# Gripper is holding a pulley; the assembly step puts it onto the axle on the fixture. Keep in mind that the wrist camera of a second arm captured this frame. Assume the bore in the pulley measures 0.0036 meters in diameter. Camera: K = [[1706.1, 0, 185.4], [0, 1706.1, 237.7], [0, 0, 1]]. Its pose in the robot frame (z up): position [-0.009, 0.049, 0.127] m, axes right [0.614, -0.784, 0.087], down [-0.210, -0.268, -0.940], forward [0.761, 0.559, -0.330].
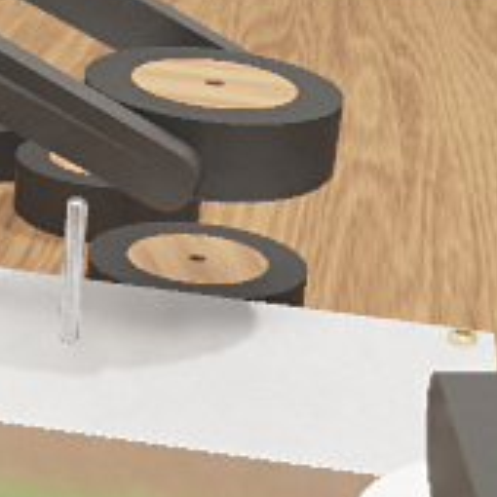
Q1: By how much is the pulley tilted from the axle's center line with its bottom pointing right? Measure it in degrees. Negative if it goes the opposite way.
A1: -1

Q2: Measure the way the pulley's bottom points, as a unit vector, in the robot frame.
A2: [0.02, 0.03, -1.00]

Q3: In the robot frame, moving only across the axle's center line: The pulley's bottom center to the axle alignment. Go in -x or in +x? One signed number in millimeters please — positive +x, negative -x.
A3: -30.7

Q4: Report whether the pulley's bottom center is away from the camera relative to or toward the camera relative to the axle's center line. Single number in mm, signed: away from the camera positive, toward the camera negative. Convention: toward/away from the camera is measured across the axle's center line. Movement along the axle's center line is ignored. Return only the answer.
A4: 23.2

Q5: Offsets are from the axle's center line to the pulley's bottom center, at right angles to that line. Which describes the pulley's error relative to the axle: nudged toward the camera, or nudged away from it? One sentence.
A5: It's nudged away from the camera.

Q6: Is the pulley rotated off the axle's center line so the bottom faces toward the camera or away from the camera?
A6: Away

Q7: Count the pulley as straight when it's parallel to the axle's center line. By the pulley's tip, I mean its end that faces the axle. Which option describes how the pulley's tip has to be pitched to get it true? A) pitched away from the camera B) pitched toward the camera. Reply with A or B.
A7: B

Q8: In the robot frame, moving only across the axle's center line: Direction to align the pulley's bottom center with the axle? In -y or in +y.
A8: +y

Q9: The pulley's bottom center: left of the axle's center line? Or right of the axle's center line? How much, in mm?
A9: Right, 20.1 mm

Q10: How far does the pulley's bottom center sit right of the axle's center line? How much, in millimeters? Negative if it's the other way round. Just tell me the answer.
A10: 20.1
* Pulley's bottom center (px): [206, 158]
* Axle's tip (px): [77, 200]
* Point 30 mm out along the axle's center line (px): [91, 10]
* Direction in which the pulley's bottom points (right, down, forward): [-0.10, 0.93, 0.36]
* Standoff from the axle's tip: 1.5 mm
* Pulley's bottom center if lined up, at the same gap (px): [78, 190]
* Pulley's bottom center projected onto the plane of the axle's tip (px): [205, 167]
